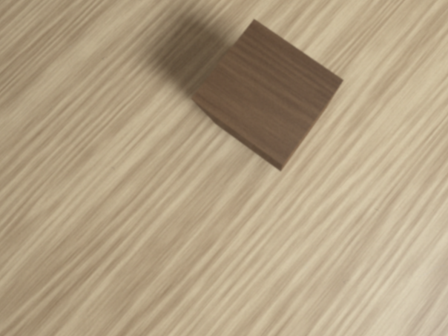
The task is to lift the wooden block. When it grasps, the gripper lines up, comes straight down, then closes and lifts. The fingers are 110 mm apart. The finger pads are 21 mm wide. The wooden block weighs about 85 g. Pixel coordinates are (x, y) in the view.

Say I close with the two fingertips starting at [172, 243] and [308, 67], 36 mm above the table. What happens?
It's held firmly, and lifts cleanly.
